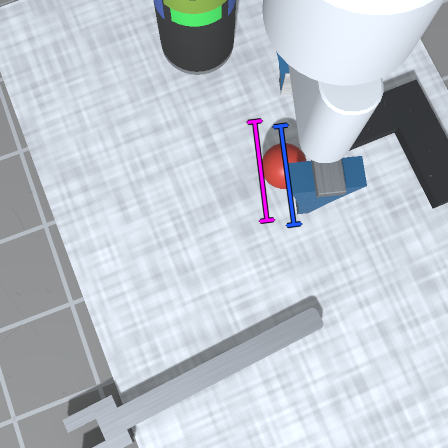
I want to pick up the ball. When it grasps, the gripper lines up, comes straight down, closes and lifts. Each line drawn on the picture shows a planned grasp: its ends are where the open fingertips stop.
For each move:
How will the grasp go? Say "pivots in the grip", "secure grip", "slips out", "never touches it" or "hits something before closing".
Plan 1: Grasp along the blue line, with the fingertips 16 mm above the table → secure grip
